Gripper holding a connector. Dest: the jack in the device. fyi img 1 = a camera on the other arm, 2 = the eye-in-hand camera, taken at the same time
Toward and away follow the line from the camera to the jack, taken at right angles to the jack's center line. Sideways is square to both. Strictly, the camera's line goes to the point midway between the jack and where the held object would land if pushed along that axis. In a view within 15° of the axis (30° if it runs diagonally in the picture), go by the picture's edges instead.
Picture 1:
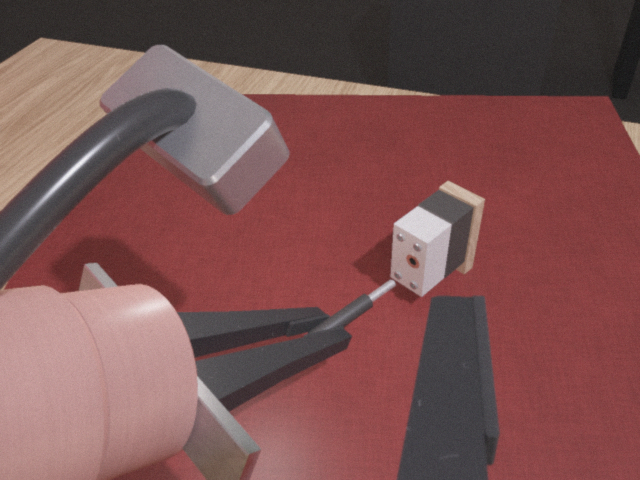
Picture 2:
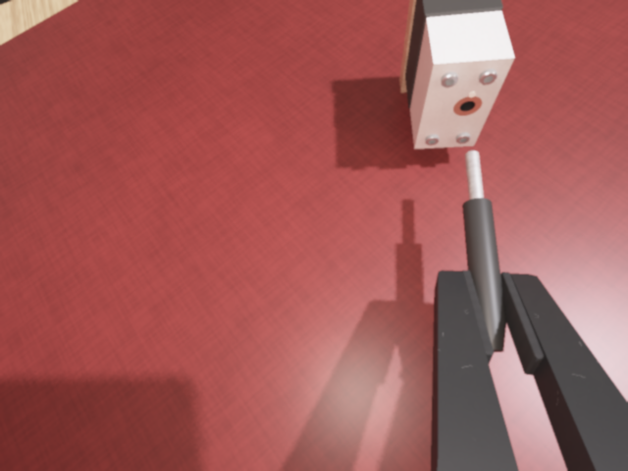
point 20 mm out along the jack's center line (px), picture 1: (387, 281)
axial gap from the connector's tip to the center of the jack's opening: 15.1 mm
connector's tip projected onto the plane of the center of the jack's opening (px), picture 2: (464, 115)
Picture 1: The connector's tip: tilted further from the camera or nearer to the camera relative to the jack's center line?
nearer
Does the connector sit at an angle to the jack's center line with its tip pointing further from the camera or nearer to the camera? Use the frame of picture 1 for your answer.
nearer
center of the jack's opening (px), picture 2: (467, 106)
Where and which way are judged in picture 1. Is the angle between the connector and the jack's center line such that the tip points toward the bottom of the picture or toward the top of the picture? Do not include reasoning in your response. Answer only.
down
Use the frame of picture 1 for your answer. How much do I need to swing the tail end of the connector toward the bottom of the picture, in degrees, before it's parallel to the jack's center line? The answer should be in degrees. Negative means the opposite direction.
+3
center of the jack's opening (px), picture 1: (412, 261)
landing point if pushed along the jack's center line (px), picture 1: (412, 267)
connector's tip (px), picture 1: (393, 282)
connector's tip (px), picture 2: (471, 153)
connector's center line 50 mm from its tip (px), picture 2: (488, 314)
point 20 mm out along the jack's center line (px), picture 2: (477, 158)
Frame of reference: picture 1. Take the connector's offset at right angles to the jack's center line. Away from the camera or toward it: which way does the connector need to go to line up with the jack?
toward
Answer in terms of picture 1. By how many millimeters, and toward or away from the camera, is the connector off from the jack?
3.4 mm away from the camera.
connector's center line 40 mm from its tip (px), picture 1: (333, 324)
